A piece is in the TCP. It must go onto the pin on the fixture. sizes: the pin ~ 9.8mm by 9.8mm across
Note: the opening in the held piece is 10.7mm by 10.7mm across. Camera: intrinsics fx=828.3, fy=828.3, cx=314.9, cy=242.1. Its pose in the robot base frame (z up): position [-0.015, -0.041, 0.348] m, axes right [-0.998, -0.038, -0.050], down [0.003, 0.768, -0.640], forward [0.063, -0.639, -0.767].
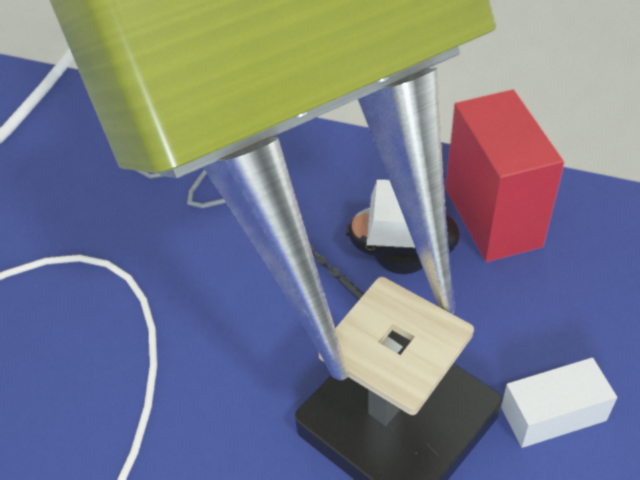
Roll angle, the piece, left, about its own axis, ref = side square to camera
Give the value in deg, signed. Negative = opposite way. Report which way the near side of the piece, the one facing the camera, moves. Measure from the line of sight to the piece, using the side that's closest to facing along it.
30

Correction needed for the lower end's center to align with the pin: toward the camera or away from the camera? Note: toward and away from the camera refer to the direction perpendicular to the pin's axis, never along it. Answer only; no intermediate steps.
Toward

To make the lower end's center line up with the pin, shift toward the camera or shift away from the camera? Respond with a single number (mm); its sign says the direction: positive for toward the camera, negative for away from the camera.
1.3

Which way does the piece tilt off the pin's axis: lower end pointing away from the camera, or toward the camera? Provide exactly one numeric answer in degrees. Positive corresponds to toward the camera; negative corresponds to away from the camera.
0

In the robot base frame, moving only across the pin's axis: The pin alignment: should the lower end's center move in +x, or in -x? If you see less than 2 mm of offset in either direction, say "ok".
+x

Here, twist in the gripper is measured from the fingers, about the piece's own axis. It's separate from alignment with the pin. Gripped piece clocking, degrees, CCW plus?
+18°

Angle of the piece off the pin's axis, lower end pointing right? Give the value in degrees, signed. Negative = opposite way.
0

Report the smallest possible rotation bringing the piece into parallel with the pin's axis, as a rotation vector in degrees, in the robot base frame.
[0, 0, 0]

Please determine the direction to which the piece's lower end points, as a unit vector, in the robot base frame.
[0.01, -0.01, -1.00]

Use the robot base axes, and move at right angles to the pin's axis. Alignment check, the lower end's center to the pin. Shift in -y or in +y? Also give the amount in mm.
+y, 1.1 mm

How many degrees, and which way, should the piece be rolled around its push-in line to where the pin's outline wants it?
5° clockwise.

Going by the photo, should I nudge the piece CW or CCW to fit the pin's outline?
Nudge it 5° CW.

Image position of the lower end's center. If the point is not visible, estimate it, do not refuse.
(396, 345)

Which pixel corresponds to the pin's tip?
(385, 348)

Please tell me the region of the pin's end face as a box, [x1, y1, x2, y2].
[368, 333, 402, 363]

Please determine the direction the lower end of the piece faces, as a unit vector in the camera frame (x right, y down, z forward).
[0.04, 0.64, 0.77]

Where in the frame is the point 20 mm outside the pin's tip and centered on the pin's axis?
(386, 319)

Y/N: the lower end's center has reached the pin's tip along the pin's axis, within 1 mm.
Yes

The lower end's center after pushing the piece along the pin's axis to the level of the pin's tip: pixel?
(396, 346)

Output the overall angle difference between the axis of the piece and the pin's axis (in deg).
1 degree
